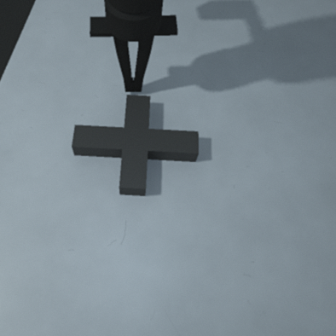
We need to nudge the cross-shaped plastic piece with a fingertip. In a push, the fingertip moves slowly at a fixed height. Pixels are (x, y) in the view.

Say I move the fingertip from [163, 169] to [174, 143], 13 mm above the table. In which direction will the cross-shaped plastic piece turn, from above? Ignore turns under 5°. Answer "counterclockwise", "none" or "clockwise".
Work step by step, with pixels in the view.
In the view, it goes mostly up.
The center of mass is at [135, 143].
The push's line passes right of the center of mass.
Pushing up, right of the center of mass, turns it counterclockwise.
Answer: counterclockwise
